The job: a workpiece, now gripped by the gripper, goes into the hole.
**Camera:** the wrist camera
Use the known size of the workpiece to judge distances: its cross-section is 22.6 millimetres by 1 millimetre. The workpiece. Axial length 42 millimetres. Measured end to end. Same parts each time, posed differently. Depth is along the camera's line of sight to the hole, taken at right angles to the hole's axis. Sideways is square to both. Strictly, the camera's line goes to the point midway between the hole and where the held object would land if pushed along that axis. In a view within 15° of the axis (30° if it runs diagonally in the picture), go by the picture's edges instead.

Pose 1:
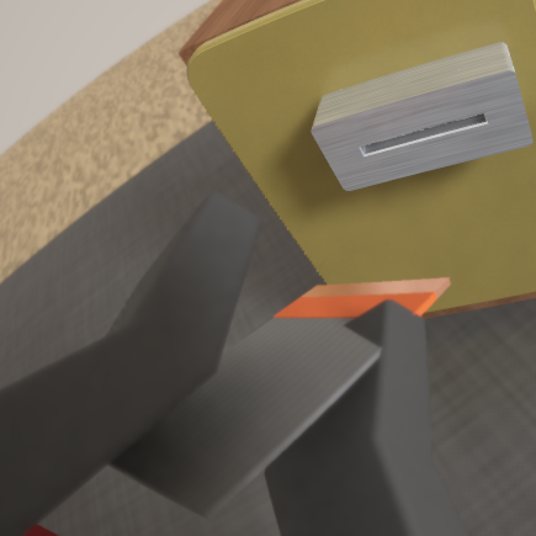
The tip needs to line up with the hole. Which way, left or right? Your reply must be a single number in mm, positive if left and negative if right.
-5.5

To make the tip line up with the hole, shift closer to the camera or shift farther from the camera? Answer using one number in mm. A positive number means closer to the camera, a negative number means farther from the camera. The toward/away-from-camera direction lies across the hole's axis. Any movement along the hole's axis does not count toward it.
2.4

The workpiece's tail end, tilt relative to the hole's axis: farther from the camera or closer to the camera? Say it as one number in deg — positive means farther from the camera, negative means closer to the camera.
-20

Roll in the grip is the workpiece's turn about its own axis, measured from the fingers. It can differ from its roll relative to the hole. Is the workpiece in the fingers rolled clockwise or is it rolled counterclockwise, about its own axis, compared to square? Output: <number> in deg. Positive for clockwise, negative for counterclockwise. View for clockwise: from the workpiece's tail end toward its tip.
21

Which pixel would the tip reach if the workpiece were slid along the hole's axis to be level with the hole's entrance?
(391, 144)

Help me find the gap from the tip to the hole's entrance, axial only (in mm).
32.8 mm

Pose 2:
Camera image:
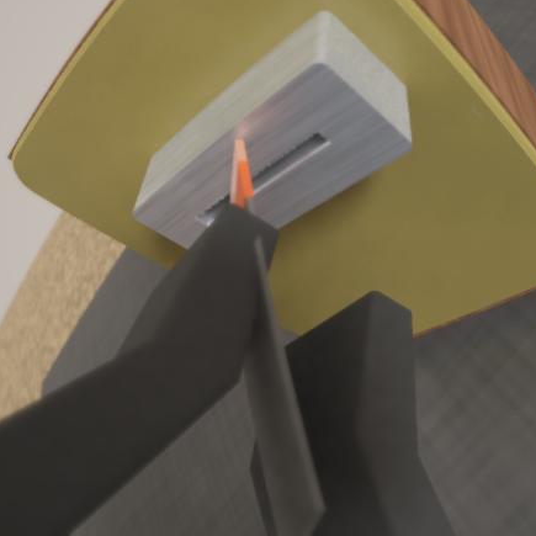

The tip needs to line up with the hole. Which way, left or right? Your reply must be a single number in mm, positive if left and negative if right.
-2.2

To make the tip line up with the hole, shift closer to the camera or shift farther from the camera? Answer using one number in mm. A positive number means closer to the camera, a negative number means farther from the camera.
3.9

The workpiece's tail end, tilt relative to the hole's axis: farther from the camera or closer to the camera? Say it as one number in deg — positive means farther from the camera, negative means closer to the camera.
-10

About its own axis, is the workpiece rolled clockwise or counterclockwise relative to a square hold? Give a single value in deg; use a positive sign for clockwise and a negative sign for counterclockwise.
-29

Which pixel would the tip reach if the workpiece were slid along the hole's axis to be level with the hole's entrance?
(235, 200)

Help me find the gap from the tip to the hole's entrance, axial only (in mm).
2.0 mm

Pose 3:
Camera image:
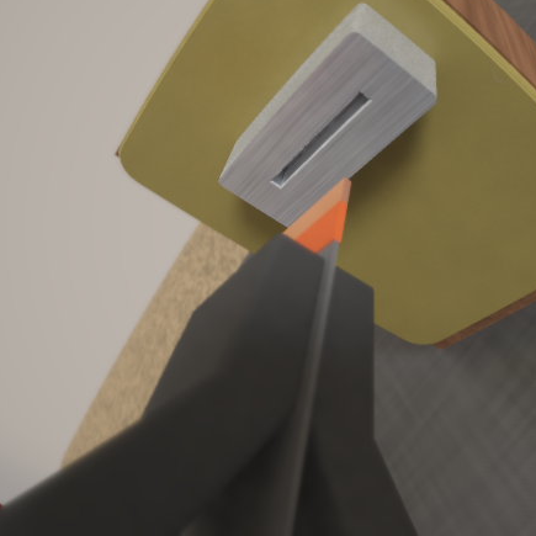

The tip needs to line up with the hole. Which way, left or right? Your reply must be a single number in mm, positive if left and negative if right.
0.0

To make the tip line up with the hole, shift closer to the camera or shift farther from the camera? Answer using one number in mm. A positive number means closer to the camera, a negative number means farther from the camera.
0.0

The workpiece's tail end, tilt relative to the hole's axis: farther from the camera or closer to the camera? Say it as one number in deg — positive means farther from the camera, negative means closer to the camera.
0

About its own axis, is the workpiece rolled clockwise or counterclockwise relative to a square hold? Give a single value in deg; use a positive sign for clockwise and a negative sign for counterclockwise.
0

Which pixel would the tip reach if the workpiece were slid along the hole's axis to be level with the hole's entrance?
(316, 143)

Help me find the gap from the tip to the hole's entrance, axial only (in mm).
18.4 mm

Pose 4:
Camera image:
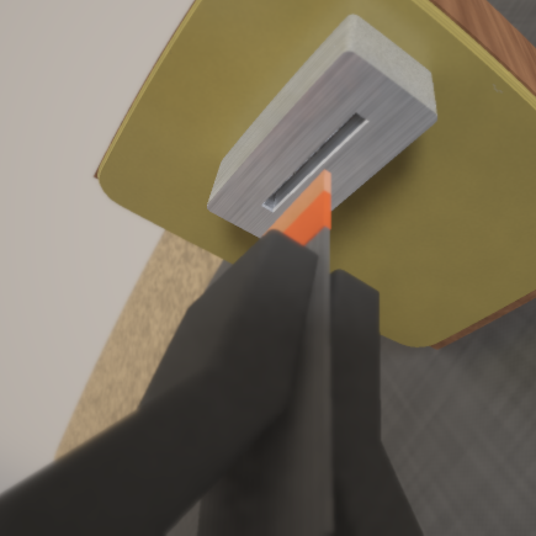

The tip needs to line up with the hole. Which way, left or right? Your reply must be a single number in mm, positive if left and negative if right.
-3.3

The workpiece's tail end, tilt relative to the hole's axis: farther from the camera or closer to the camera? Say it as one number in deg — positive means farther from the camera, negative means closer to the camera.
-6

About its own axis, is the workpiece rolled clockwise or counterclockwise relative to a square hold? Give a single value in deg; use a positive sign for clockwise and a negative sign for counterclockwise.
-1

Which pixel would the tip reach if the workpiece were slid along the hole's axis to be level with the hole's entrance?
(287, 164)

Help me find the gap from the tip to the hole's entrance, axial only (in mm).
12.4 mm

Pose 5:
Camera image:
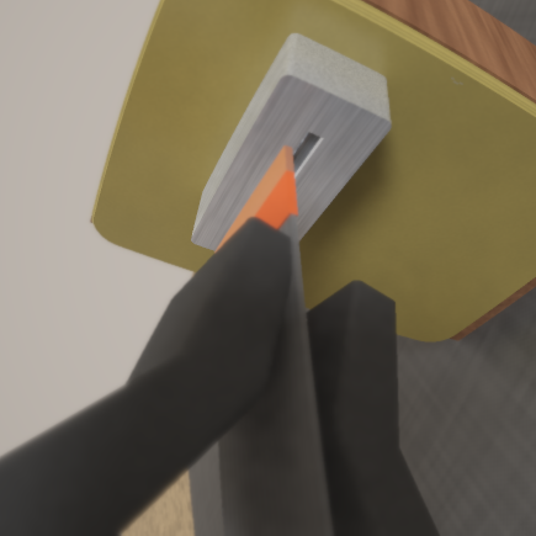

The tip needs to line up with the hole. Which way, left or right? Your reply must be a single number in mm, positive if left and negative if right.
-3.7

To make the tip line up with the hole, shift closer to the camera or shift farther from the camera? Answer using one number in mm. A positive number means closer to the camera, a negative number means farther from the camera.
-6.2

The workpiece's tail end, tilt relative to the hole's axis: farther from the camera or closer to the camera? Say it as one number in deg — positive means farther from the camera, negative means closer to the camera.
2

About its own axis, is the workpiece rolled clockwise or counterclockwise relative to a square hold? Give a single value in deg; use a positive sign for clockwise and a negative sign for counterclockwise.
-8

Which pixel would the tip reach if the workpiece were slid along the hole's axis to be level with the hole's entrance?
(257, 155)

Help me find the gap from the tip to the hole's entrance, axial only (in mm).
9.7 mm

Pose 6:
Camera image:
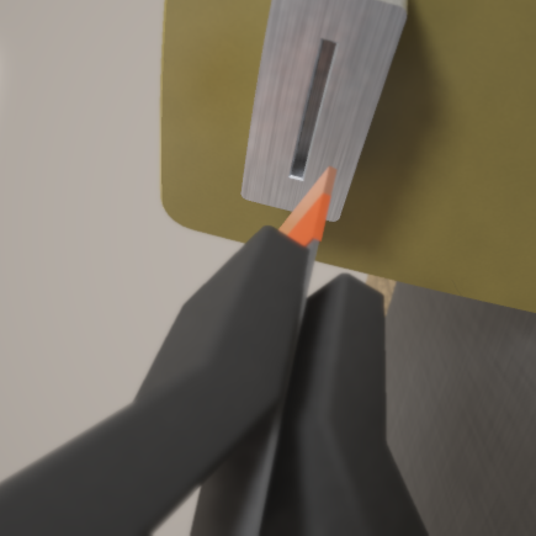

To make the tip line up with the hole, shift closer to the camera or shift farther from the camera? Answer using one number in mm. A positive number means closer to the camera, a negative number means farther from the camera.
6.8

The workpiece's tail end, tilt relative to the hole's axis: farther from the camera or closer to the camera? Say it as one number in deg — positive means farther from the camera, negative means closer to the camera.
8

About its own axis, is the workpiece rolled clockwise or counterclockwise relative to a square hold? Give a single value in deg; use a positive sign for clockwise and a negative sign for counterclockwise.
-9

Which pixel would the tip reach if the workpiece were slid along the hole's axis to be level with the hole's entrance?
(310, 155)

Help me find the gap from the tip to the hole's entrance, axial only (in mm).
12.7 mm

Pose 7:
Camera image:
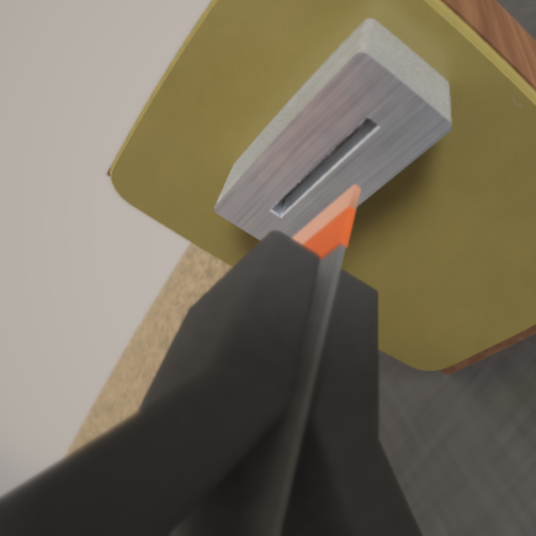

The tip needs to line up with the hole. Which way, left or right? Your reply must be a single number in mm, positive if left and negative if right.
-0.1

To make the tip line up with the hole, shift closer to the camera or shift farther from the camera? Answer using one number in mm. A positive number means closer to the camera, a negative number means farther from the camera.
1.9

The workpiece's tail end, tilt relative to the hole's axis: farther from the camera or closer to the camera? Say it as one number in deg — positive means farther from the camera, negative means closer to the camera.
-1

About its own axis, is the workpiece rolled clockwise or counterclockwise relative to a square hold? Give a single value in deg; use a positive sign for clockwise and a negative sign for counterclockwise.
0

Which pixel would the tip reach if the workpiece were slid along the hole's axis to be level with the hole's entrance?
(316, 181)

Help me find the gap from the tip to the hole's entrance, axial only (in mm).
10.6 mm

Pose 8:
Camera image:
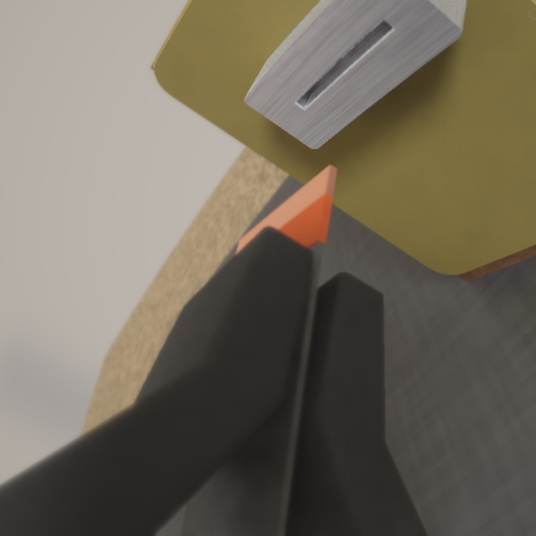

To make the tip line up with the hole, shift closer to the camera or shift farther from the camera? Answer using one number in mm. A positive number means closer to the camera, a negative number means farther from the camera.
2.5

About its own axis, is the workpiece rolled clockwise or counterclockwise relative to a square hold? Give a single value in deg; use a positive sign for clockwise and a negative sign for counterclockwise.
0

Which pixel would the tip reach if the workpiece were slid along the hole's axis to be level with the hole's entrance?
(335, 79)

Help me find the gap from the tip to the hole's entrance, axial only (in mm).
26.3 mm
